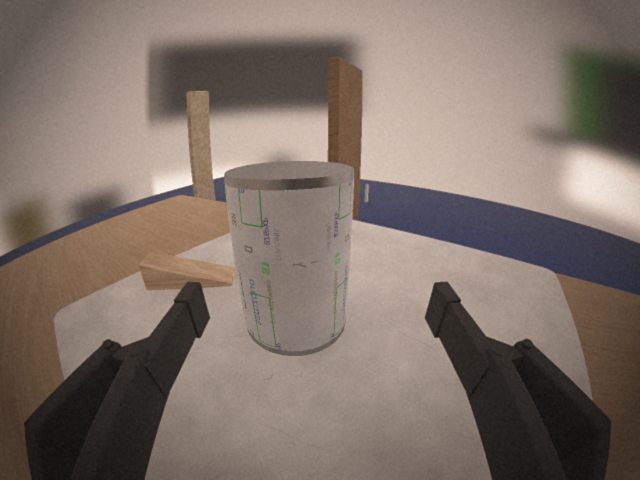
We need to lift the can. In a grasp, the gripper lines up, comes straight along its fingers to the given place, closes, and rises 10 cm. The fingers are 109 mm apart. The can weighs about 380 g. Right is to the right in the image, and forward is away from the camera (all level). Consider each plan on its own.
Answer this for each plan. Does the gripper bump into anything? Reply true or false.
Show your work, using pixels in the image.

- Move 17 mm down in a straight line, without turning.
Path of the gripper's tip: (317, 305) to (317, 331)
Height above the table: 56 mm to 38 mm
Nothing is in the way.
Answer: false

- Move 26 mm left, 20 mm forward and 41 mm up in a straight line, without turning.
Path of the gripper's tip: (317, 305) to (263, 205)
Height above the table: 56 mm to 97 mm
Nothing is in the way.
Answer: false
